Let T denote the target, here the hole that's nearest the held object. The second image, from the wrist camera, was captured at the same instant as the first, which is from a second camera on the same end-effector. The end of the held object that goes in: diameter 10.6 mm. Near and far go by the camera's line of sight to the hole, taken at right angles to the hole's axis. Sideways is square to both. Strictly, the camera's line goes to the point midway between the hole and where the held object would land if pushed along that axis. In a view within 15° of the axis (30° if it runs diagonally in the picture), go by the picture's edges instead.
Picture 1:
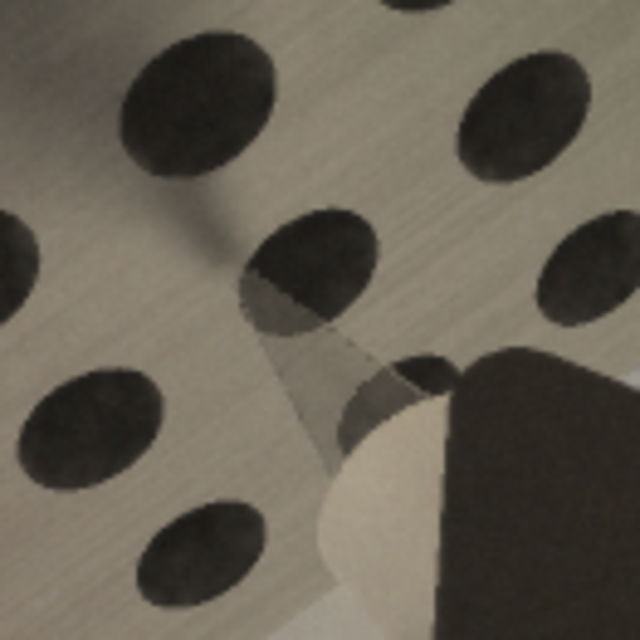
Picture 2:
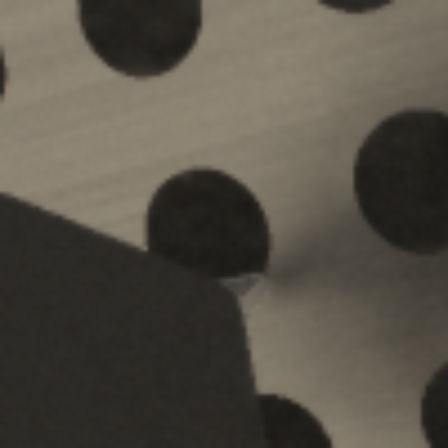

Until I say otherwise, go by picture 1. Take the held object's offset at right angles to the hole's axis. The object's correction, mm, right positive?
4.2 mm

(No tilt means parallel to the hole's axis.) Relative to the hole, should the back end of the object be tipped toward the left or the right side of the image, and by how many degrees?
Toward the left side, 3 degrees

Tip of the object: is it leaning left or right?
Left.

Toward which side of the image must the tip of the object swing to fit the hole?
Right

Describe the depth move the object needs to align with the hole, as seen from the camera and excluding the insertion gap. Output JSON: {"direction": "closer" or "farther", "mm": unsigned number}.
{"direction": "farther", "mm": 5.1}

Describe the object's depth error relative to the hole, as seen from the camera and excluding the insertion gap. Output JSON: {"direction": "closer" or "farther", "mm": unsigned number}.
{"direction": "closer", "mm": 5.1}
